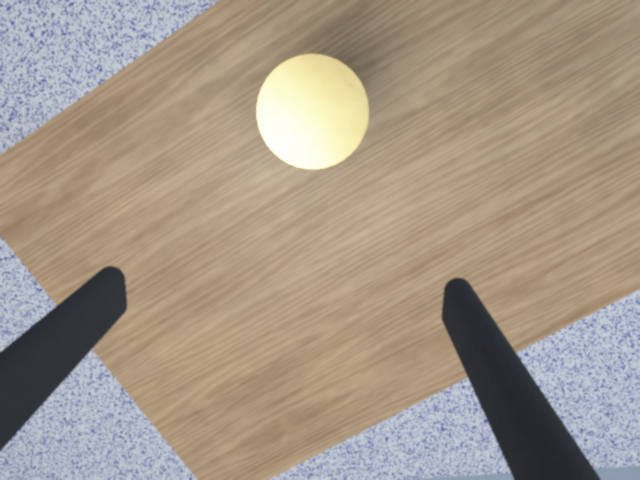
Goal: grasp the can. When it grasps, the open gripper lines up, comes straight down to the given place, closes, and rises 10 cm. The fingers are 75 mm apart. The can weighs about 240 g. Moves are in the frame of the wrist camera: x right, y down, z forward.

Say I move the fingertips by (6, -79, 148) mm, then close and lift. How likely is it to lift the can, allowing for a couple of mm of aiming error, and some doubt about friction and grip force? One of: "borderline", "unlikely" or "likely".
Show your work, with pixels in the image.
Open fingertips: (241, 108) and (388, 112)
Their height above the table: 113 mm
Way in: clear.
The fingers overlap it by 21 mm from their tips.
Width at the pads: 52 mm
Once gripped, the pads press on it head-on.
Weight: about 240 g
Center of mass: (316, 106), 1 mm horizontally from the middle of where it's gripped
The pads can hold that.
Answer: likely

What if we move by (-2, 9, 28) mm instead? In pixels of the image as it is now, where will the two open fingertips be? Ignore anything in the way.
(155, 311) and (412, 320)
